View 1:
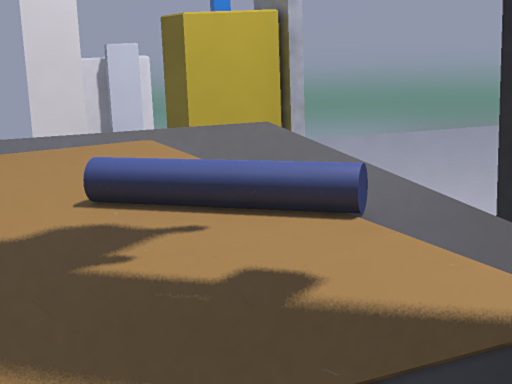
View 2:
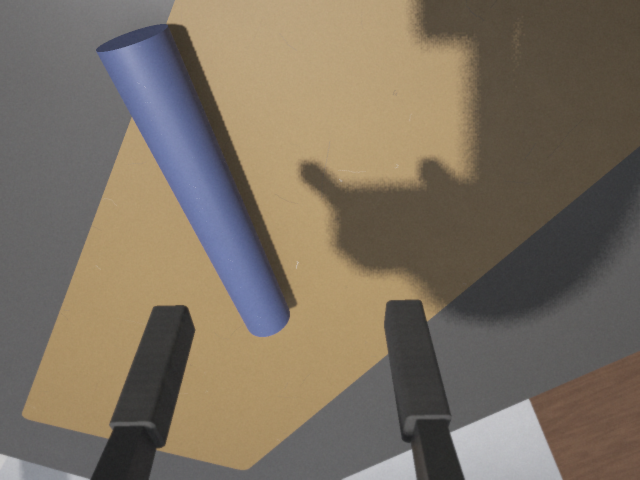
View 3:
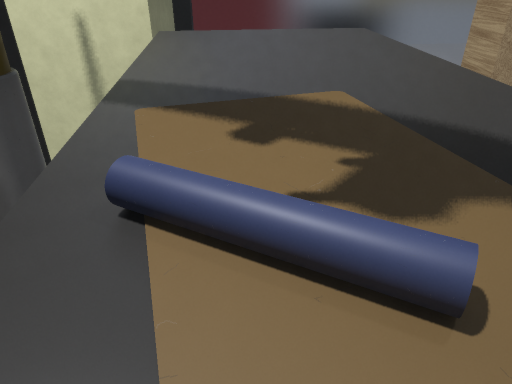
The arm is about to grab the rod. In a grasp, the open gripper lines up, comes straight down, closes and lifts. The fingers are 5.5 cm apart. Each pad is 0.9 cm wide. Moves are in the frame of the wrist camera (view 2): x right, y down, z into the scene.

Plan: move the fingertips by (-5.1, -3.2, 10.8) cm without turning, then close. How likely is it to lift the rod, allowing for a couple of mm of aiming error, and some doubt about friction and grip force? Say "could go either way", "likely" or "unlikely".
unlikely
